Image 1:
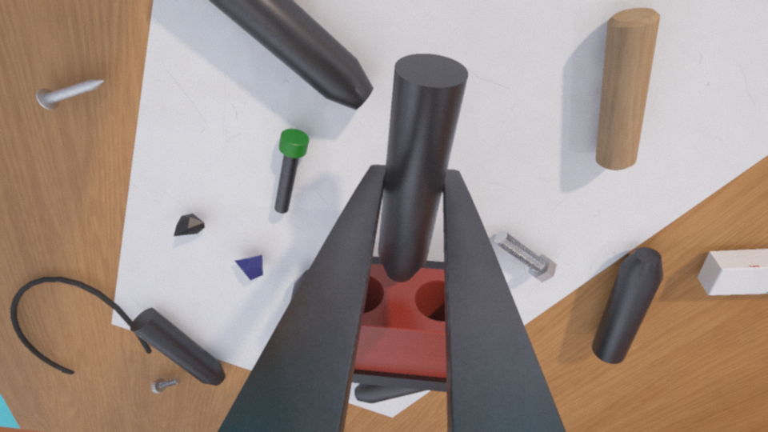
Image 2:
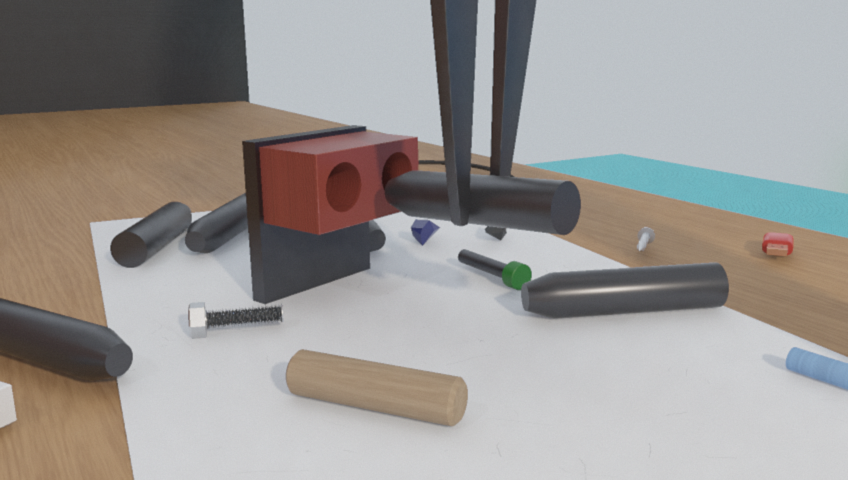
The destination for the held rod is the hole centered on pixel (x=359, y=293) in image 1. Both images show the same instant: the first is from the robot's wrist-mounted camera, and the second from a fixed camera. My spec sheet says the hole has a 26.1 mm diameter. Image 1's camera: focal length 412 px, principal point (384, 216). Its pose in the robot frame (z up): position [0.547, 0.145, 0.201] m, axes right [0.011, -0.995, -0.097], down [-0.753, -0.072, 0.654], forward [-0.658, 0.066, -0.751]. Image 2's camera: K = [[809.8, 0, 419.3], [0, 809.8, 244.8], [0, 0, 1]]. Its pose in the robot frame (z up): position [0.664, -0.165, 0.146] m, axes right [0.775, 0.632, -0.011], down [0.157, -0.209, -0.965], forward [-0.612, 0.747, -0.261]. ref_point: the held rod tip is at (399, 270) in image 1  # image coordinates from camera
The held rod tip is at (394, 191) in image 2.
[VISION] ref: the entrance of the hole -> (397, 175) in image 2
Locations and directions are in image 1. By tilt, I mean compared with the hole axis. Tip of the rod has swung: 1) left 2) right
1
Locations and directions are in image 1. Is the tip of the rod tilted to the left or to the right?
The tip is tilted to the left.
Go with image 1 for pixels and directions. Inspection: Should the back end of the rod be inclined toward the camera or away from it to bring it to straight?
The back end should be inclined 4° away from the camera.
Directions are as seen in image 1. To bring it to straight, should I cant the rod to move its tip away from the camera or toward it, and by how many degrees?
Tip toward the camera, 4°
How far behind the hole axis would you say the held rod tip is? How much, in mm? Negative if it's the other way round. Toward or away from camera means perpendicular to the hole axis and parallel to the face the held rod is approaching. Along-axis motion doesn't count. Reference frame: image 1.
1.9
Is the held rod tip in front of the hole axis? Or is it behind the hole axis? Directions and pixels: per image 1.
behind
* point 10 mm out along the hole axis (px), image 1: (358, 280)
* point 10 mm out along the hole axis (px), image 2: (411, 177)
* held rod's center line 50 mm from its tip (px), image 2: (467, 198)
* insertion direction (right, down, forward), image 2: [-0.78, -0.16, 0.61]
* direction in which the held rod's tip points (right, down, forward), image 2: [-0.73, -0.11, 0.67]
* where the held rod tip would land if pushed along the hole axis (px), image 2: (372, 188)
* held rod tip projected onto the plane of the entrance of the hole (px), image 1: (398, 290)
